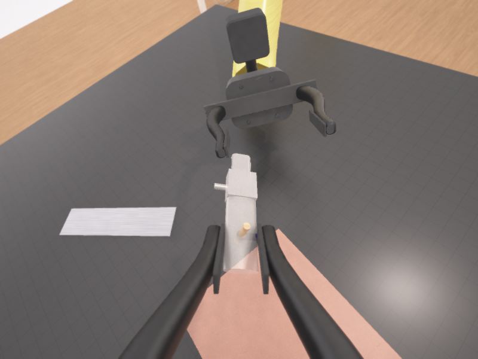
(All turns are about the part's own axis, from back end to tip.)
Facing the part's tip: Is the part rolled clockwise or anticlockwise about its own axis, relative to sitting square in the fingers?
anticlockwise
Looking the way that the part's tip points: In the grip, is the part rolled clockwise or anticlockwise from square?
clockwise
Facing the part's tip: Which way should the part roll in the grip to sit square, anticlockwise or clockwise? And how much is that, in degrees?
14 degrees clockwise
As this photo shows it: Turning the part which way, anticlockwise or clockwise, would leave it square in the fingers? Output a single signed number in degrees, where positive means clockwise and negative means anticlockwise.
-14
